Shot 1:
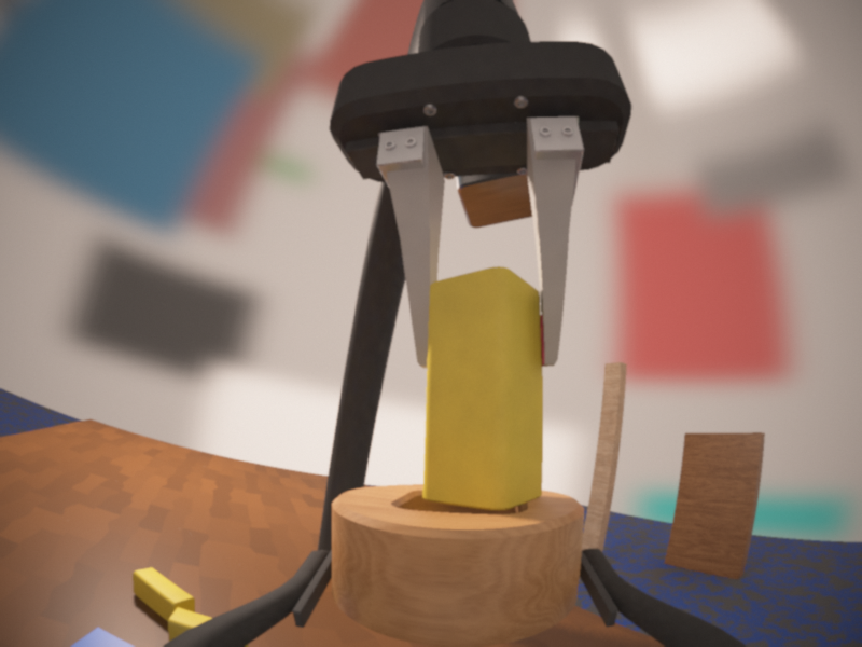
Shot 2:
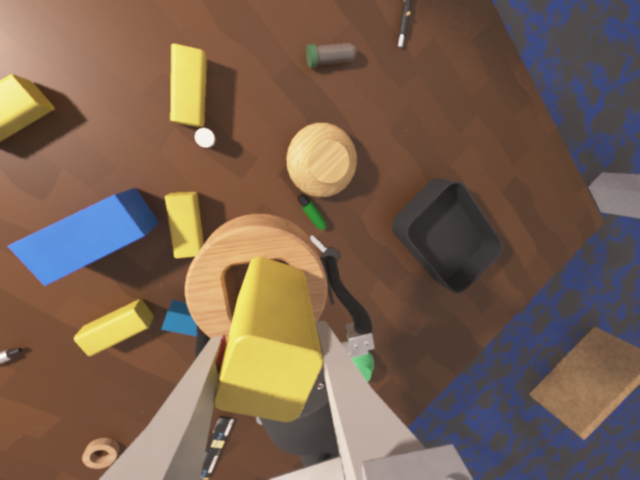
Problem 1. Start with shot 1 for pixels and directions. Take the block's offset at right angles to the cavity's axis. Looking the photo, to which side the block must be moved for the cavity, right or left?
Left
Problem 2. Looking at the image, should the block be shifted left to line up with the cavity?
Yes
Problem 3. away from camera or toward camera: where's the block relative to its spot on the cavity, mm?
away from camera, 2.7 mm
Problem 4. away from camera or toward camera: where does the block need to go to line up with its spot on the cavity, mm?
toward camera, 2.7 mm
